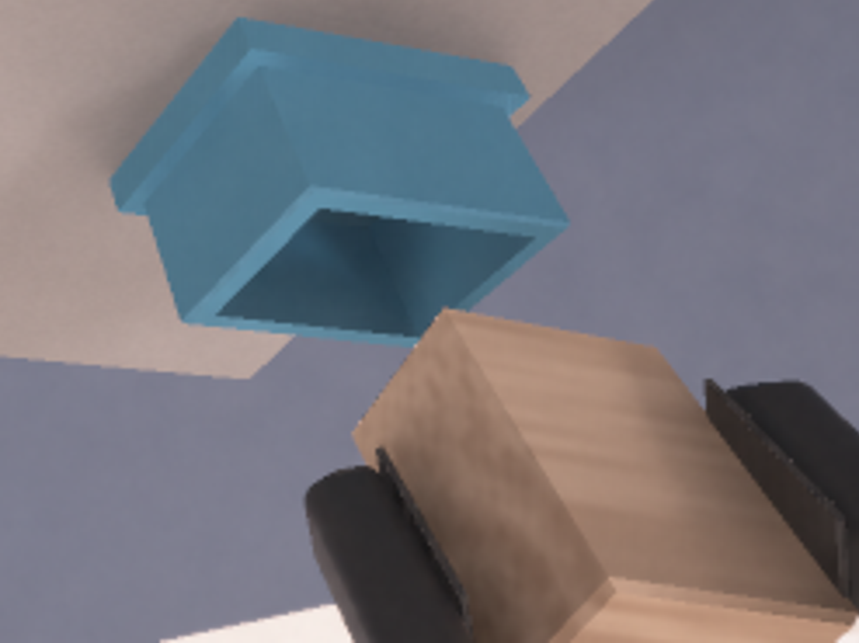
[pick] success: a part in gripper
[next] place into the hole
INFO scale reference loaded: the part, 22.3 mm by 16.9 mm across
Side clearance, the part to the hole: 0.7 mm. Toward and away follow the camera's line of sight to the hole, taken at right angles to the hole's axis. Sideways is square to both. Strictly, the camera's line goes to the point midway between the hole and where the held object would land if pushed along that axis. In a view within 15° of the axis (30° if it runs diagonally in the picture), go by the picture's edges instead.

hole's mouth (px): (372, 277)
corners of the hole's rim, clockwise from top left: (319, 207), (536, 237), (418, 337), (214, 315)
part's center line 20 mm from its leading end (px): (632, 602)
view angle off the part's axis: 58°
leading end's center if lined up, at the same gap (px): (412, 367)
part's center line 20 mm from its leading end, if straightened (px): (617, 628)
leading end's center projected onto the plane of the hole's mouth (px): (455, 297)
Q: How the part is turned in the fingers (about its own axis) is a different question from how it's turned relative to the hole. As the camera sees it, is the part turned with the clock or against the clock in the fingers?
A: with
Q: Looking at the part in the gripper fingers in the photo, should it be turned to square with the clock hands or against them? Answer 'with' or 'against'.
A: against
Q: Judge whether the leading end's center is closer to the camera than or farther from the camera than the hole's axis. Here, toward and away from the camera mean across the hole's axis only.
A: farther
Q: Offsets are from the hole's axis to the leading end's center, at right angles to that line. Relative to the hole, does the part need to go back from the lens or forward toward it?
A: Forward toward the lens, 8.9 mm.
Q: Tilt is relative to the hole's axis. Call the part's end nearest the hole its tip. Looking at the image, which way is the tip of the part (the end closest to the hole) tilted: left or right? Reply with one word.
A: left
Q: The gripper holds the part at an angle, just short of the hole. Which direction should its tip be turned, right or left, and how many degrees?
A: Right, 5 degrees
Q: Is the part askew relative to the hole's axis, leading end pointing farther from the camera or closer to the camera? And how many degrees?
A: farther, 11°
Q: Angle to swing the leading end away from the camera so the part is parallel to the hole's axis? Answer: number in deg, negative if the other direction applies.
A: -11
